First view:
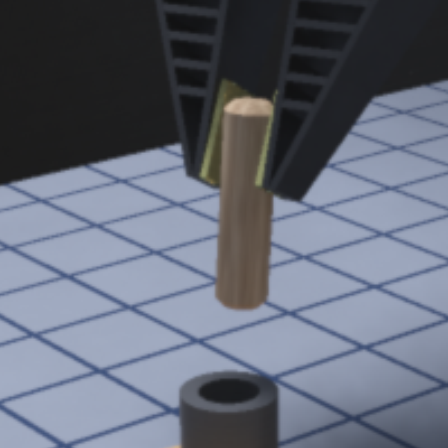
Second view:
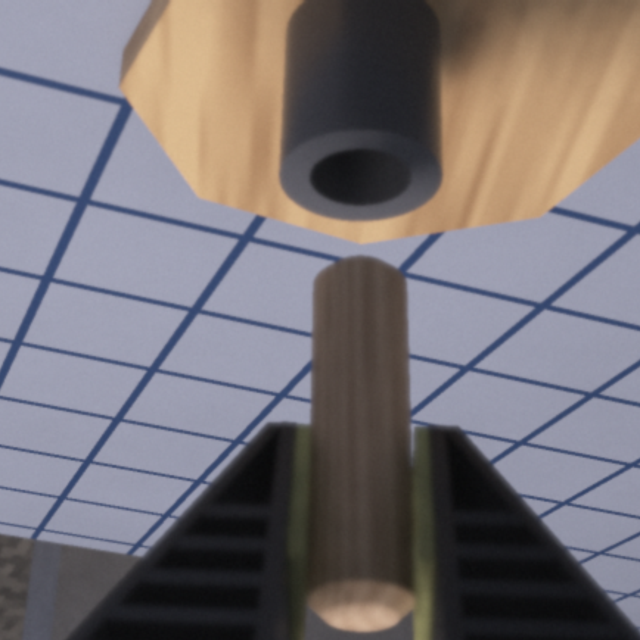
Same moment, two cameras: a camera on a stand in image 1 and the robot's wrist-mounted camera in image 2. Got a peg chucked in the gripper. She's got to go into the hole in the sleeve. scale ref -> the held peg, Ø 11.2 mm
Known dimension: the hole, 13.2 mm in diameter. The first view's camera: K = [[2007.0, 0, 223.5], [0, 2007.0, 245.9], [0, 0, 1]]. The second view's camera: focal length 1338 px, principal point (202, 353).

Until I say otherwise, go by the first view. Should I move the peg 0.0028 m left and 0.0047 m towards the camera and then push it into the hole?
No. Tilt the peg's tail end 3 degrees left and 4 degrees towards the camera, pivoting on its leading end. Then make that move, and slide it straight in.
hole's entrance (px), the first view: (228, 391)
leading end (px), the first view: (241, 304)
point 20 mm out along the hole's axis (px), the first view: (227, 302)
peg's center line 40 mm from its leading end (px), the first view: (250, 117)
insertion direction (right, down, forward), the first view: [0.01, 0.94, 0.34]
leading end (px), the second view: (359, 274)
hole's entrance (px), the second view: (360, 178)
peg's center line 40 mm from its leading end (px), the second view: (361, 586)
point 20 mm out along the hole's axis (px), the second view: (357, 314)
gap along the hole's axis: 0.0176 m
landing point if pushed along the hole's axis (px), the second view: (361, 153)
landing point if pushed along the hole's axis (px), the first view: (242, 381)
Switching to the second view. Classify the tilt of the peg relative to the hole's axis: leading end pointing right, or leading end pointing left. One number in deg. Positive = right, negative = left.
-1
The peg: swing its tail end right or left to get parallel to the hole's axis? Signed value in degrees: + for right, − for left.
-1
